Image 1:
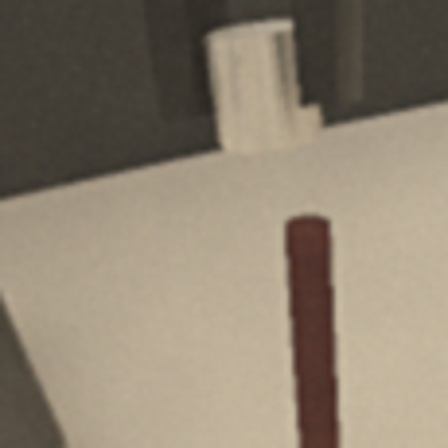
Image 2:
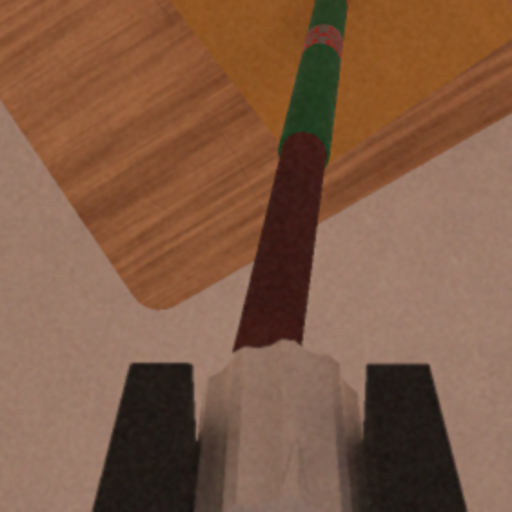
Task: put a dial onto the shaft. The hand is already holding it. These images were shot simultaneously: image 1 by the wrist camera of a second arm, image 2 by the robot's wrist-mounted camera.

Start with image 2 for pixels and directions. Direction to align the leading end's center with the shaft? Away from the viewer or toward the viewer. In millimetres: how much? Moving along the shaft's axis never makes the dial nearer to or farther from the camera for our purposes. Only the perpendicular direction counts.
away, 7.5 mm

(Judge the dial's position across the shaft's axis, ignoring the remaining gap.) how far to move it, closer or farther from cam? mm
farther, 7.5 mm

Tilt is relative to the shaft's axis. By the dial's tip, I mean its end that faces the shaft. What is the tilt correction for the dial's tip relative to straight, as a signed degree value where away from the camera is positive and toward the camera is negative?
+2.4°

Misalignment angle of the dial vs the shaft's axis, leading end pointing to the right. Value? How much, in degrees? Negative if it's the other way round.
-6.6

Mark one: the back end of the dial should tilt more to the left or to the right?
left
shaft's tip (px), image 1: (307, 224)
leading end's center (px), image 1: (272, 139)
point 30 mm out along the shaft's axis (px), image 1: (299, 56)
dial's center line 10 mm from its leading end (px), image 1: (263, 79)
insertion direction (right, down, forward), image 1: [0.02, 0.93, 0.38]
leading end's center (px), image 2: (279, 412)
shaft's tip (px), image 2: (265, 359)
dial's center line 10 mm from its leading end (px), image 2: (279, 496)
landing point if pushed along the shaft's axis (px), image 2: (295, 307)
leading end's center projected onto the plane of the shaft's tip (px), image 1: (278, 239)

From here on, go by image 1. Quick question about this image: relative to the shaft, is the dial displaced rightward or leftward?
It's displaced leftward.

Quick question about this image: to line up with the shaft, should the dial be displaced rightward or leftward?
It should be displaced rightward.

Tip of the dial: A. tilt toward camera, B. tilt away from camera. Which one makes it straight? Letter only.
B

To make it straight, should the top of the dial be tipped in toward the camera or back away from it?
It should be tipped 4.7 degrees in toward the camera.
